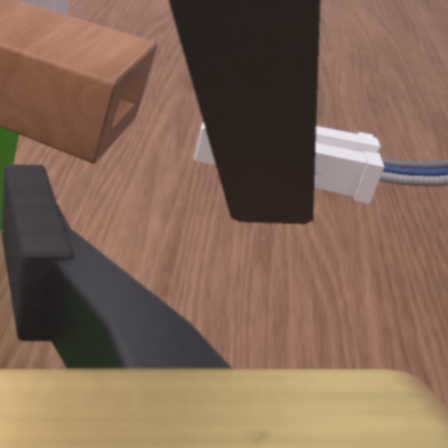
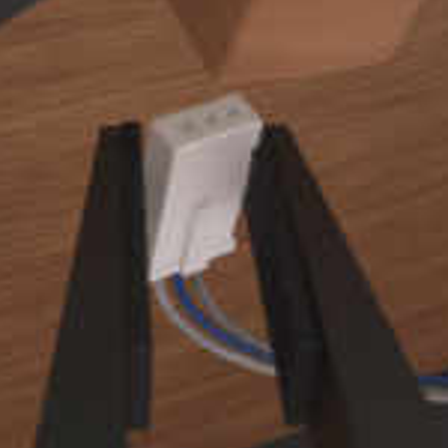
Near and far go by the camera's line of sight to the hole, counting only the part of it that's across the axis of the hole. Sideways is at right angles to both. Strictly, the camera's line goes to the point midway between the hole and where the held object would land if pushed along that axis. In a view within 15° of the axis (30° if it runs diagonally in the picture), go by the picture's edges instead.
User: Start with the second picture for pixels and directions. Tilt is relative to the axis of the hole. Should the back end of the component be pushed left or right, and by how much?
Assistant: Left, 9°
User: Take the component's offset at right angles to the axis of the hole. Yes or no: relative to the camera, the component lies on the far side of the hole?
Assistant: No
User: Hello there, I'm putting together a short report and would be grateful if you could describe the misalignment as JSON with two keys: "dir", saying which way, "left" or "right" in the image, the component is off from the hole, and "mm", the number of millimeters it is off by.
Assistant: {"dir": "left", "mm": 2}
